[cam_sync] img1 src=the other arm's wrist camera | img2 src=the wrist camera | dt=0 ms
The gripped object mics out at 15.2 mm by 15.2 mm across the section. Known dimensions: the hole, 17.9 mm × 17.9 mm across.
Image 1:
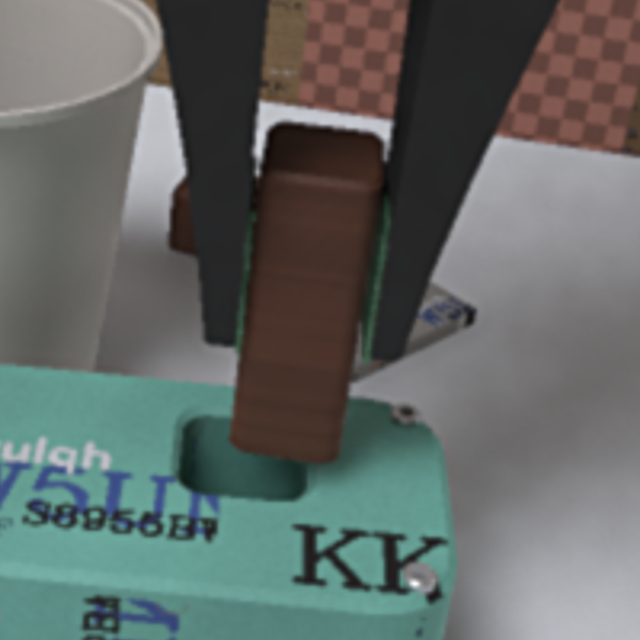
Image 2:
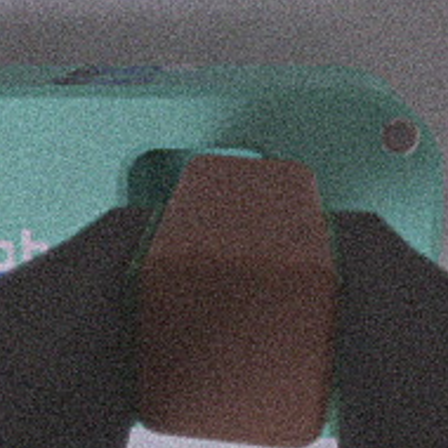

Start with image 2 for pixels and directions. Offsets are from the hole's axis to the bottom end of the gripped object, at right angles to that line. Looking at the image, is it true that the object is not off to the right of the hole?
No

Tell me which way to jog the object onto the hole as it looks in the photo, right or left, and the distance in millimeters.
Left, 5.6 millimeters

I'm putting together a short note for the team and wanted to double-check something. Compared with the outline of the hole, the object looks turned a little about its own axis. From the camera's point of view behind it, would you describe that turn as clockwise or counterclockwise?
Clockwise

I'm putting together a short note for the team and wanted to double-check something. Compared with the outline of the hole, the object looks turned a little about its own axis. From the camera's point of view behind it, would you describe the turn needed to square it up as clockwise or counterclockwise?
Counterclockwise

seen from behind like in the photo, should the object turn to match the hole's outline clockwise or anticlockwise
anticlockwise

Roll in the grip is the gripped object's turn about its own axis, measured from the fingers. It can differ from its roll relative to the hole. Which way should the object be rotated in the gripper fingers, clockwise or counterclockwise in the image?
Counterclockwise

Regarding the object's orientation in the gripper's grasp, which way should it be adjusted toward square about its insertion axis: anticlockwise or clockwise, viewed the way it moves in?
Anticlockwise

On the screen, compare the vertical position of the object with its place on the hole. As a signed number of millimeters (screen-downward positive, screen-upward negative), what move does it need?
+1.5 mm

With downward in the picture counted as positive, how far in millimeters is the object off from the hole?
-1.5 mm
